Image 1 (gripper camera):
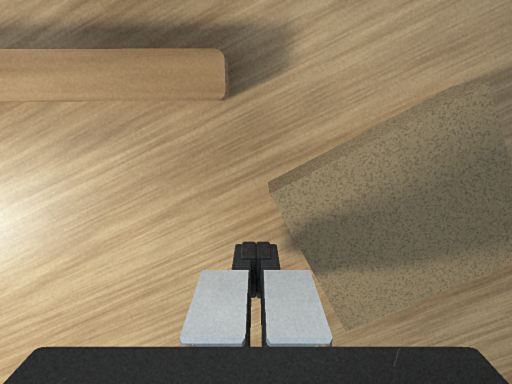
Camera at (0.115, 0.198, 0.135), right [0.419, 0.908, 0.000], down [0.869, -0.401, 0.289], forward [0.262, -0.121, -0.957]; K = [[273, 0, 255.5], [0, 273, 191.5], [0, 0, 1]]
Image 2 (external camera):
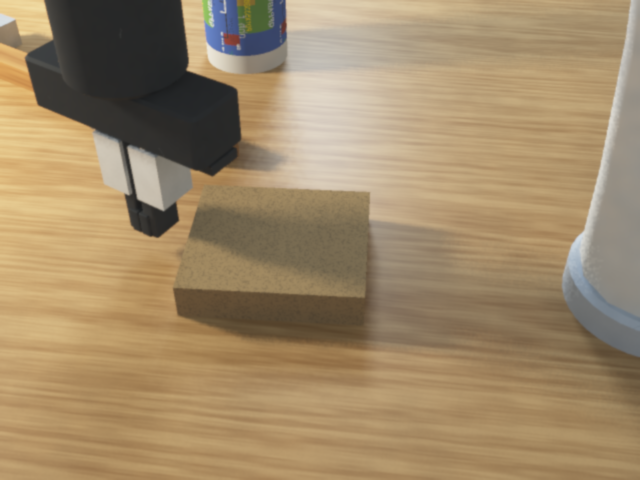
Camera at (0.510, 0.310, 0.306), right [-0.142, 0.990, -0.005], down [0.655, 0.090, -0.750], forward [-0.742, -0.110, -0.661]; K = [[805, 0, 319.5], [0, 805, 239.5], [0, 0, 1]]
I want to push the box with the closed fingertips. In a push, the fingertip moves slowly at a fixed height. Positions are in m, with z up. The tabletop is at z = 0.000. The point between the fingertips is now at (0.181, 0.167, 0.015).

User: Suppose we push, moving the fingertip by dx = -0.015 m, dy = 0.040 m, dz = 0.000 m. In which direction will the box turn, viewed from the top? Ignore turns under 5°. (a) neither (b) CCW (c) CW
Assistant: c

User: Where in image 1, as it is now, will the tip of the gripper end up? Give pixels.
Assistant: (319, 202)

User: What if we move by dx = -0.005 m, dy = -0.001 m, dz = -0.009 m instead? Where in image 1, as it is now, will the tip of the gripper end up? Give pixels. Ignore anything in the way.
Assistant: (250, 244)
